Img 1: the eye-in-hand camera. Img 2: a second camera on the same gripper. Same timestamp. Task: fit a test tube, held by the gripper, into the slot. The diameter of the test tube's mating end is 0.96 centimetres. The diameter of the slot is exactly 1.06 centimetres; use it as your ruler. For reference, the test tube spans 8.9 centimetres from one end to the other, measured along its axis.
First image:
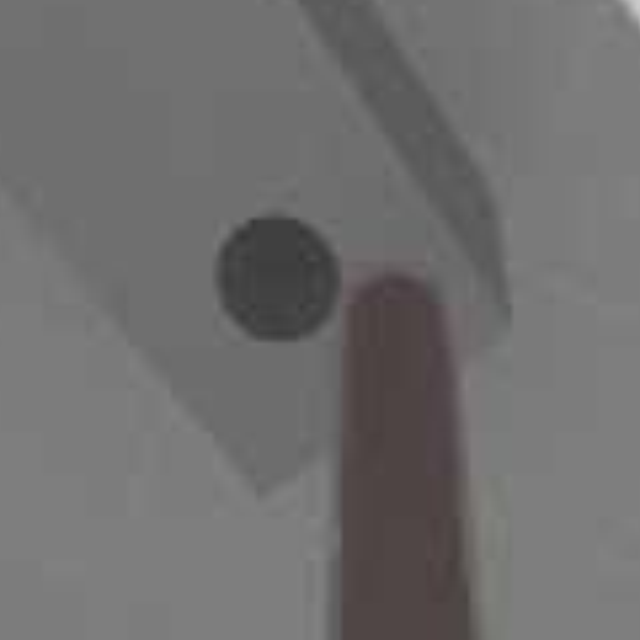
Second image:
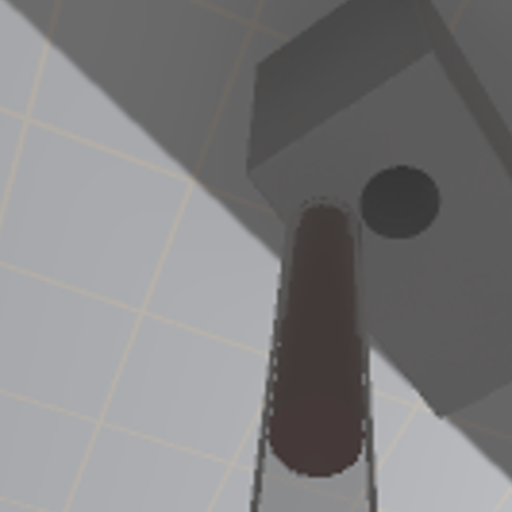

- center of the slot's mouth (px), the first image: (277, 280)
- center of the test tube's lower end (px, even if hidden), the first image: (395, 313)
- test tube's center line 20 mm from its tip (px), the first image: (399, 447)
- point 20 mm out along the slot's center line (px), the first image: (255, 367)
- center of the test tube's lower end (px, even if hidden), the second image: (323, 231)
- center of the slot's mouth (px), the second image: (400, 203)
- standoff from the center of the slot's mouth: 7.8 mm
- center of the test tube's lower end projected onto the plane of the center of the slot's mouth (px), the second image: (323, 202)
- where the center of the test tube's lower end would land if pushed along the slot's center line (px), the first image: (397, 282)
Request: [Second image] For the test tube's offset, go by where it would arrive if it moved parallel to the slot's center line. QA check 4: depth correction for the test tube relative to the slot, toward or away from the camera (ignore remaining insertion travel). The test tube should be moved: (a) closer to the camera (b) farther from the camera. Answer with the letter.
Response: b
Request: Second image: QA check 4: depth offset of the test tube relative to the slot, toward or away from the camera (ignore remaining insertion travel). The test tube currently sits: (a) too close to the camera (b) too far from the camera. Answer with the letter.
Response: a
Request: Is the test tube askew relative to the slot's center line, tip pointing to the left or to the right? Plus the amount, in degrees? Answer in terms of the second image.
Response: 1° right
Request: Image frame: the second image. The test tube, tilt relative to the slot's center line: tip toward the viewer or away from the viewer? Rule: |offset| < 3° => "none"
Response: away
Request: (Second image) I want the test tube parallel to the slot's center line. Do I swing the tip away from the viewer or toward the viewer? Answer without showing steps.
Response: toward
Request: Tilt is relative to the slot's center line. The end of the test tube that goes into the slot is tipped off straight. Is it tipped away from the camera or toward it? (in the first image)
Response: toward
